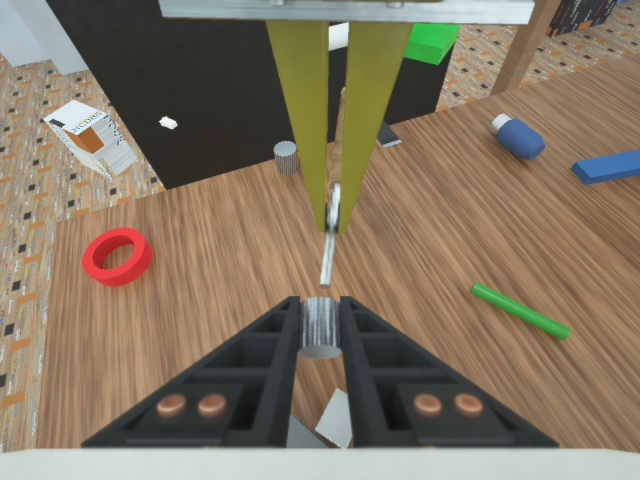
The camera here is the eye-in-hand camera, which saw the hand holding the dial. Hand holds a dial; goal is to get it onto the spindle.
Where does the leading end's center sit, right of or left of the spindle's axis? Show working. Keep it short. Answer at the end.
Leading end at x=319, y=306, spindle at x=324, y=286
Gap along the axis ≈ 9.2 mm
Pushed straight on, it lands at x=322, y=288
Its miss has a component of 2.3 px left
Scale that way ≈ 2.12 px/mm
Offset = 2.3 / 2.12 = 1.1 mm
Final answer: left
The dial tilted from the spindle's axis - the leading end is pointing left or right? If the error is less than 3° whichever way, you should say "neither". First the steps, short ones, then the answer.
Leading end at x=319, y=306
20 mm back along its center line: x=319, y=350
If it were straight, that would be at x=314, y=350
The difference has a component of 5.5 px right
At about 2.37 px/mm, that's 5.5 / 2.37 = 2.3 mm
Its rear end leans asin(2.3 / 20) = 7° that way, so its leading end points left
Final answer: left
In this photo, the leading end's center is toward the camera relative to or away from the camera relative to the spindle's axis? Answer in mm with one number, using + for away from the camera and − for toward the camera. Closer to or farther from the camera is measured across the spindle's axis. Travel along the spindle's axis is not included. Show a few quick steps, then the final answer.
Leading end at x=319, y=306, spindle at x=324, y=286
Gap along the axis ≈ 9.2 mm
Pushed straight on, it lands at x=322, y=288
Its miss has a component of 2.0 px away from the camera
Scale that way ≈ 0.96 px/mm
Offset = 2.0 / 0.96 = 2.1 mm
Final answer: 2.1
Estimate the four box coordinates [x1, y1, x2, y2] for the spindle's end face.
[319, 283, 330, 289]
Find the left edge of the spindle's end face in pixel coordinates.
x=318, y=285
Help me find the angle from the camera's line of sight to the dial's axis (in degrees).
64°
